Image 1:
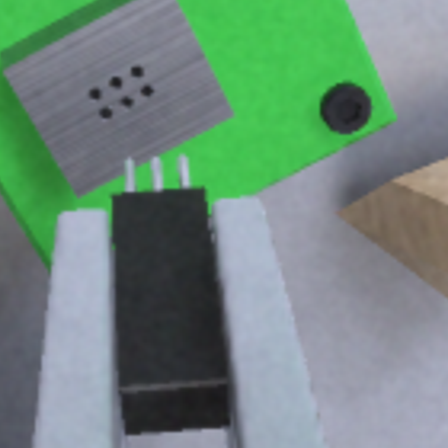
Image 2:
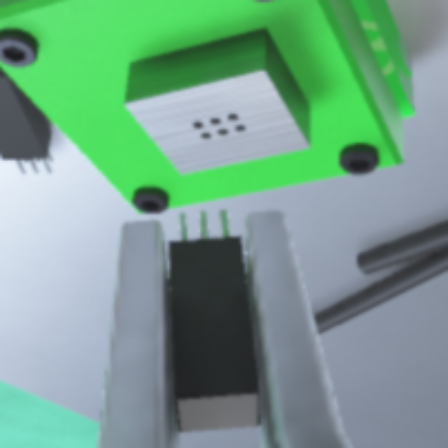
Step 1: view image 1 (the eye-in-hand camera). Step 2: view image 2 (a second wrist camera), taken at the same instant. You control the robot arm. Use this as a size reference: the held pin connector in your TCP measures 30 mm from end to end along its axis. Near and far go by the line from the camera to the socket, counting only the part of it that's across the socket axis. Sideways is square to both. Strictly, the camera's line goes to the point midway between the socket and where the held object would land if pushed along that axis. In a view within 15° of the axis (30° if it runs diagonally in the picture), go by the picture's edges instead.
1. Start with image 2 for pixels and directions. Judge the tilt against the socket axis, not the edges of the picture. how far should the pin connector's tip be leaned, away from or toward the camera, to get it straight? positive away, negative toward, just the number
-17°

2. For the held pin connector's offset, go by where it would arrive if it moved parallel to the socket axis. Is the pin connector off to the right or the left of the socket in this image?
The left

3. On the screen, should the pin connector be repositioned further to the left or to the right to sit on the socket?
It should be repositioned further to the right.

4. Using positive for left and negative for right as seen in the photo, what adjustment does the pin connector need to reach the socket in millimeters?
-1 mm

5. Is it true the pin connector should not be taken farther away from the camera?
No

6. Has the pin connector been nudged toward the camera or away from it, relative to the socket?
Toward it

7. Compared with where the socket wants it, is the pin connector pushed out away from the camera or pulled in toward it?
Pulled in

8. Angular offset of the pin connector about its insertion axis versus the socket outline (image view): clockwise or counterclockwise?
clockwise

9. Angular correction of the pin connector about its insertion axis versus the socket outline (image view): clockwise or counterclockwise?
counterclockwise

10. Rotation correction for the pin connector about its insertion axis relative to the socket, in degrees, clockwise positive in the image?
-21

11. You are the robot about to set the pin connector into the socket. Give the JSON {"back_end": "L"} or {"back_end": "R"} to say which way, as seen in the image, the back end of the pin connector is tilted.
{"back_end": "R"}

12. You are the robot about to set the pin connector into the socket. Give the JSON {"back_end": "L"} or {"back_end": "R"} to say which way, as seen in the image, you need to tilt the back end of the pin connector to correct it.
{"back_end": "L"}

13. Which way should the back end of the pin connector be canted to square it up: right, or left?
It should be canted left.
